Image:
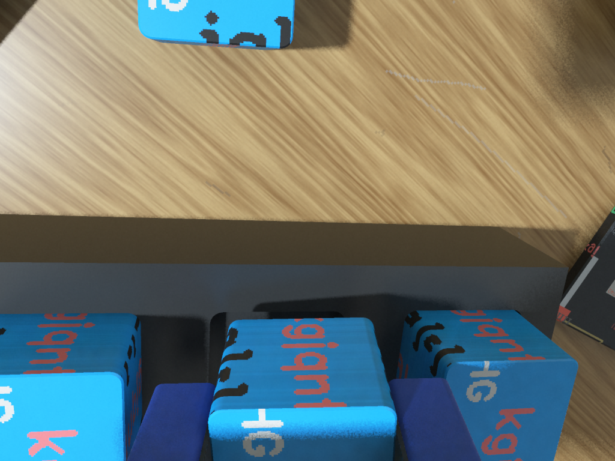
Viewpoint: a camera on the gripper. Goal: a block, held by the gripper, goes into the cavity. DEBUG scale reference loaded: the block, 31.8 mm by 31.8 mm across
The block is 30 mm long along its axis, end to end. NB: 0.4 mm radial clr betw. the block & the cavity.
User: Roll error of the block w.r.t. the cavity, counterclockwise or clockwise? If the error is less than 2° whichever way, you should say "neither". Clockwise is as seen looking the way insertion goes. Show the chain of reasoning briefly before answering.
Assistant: Across its leading end, its midline runs from (232, 379) to (371, 376)
Matched to the cavity, that would run from (232, 374) to (370, 382)
So it's rolled about 6° counterclockwise
=> Counterclockwise
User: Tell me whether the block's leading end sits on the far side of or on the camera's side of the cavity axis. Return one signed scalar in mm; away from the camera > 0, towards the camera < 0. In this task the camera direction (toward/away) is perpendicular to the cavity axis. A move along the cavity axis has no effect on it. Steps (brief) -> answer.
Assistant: Leading end at (302, 378), cavity at (275, 371)
Gap along the axis ≈ 10.0 mm
Pushed straight in, it lands at (295, 355)
Its miss has a component of 9.9 px towards the camera
Scale that way ≈ 3.48 px/mm
Offset = 9.9 / 3.48 = 2.8 mm
=> -2.8
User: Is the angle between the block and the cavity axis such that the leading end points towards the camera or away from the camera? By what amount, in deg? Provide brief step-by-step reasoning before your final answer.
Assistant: Leading end at (302, 378)
20 mm back along its center line: (303, 442)
If it were straight, that would be at (319, 436)
The difference has a component of 1.4 px away from the camera
At about 4.17 px/mm, that's 1.4 / 4.17 = 0.3 mm
Its rear end leans asin(0.3 / 20) = 1° that way, so its leading end points towards the camera
=> 1° towards
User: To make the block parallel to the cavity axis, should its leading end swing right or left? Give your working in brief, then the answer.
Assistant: Leading end at (302, 378)
20 mm back along its center line: (303, 442)
If it were straight, that would be at (319, 436)
The difference has a component of 17.0 px left
At about 5.18 px/mm, that's 17.0 / 5.18 = 3.3 mm
Its rear end leans asin(3.3 / 20) = 9° that way, so its leading end points right
=> Left
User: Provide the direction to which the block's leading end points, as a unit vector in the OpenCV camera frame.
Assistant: [-0.02, -0.36, 0.93]
